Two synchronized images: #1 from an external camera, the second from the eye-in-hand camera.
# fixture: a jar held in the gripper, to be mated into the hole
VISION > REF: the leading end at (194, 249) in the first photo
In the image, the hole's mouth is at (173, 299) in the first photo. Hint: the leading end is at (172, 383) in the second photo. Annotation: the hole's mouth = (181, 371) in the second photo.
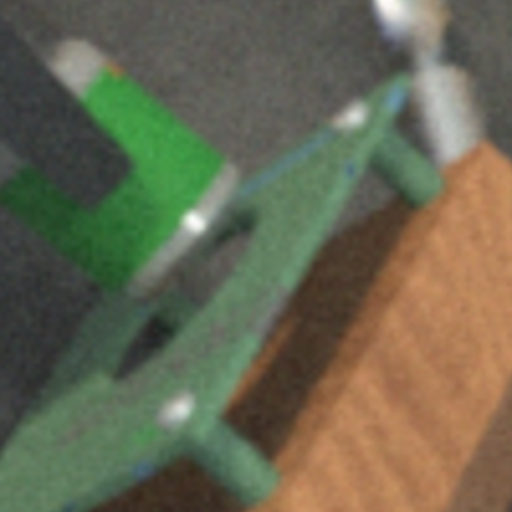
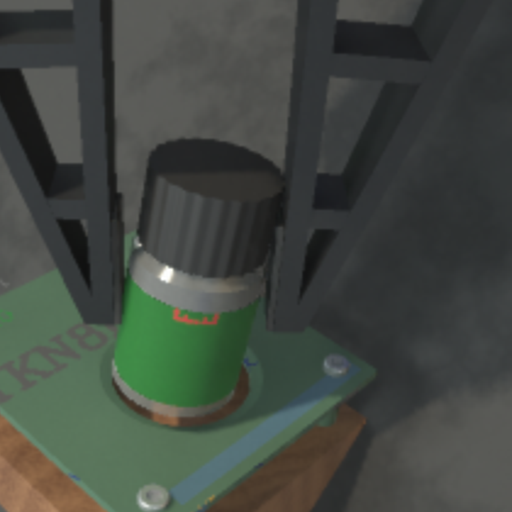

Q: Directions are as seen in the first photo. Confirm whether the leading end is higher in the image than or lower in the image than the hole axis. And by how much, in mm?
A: 6 mm higher
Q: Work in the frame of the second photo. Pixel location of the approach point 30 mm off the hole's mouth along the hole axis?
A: (194, 223)
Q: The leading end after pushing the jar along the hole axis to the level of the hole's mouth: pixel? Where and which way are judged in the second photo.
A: (171, 395)
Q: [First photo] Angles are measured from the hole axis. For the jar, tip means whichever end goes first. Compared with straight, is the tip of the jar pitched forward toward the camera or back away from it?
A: The tip is pitched forward toward the camera.
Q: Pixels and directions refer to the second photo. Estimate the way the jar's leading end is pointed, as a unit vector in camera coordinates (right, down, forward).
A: [-0.14, 0.76, 0.63]
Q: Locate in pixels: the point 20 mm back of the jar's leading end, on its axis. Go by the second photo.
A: (193, 283)
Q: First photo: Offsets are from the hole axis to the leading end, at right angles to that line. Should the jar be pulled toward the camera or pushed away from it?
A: pushed
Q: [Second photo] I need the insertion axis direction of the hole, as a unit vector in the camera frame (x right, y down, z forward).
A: [-0.04, 0.74, 0.67]
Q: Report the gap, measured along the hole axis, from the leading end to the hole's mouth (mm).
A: 3
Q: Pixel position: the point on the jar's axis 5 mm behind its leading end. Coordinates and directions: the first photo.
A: (161, 222)
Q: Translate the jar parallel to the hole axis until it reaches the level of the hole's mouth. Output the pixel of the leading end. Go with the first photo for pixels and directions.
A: (211, 265)
